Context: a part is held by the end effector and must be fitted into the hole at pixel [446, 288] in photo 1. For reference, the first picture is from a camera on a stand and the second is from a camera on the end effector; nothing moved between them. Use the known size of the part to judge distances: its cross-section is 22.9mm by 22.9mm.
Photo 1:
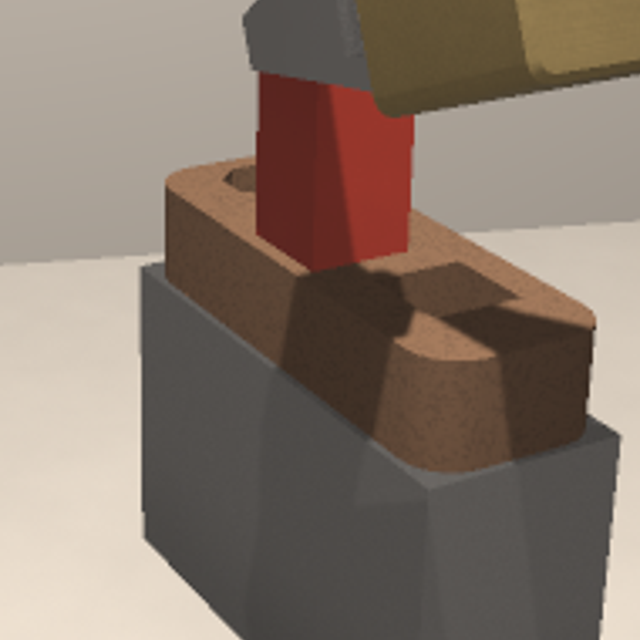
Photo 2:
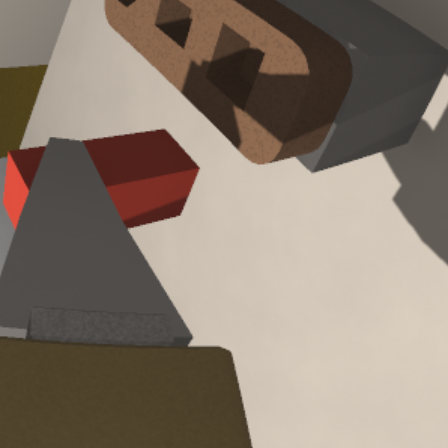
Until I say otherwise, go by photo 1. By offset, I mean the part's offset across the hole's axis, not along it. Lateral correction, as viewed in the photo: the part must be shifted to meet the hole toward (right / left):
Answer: Right
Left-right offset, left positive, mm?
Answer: 25.4 mm
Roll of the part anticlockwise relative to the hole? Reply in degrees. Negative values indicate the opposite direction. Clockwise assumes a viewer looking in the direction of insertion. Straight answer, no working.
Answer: 0
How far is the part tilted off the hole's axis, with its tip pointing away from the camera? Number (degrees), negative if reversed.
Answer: 0
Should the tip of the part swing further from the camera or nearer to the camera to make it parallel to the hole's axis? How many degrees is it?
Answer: 0 deg
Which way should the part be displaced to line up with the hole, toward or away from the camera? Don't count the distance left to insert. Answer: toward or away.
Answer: away
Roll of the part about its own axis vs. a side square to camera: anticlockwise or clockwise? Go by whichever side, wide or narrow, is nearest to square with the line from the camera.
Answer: Anticlockwise
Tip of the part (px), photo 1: (330, 242)
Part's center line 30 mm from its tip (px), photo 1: (335, 104)
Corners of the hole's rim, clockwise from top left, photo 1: (373, 280), (459, 261), (522, 297), (433, 318)
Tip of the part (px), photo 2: (173, 172)
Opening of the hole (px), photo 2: (233, 66)
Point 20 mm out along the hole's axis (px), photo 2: (191, 68)
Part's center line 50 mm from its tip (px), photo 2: (47, 196)
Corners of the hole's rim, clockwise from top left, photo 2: (223, 22), (265, 53), (243, 111), (205, 77)
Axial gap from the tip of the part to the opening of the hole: 21.9 mm
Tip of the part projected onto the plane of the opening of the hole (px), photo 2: (217, 162)
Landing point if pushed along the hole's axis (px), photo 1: (327, 338)
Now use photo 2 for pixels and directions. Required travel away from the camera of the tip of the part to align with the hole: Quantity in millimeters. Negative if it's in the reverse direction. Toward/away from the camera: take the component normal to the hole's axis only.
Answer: -16.7
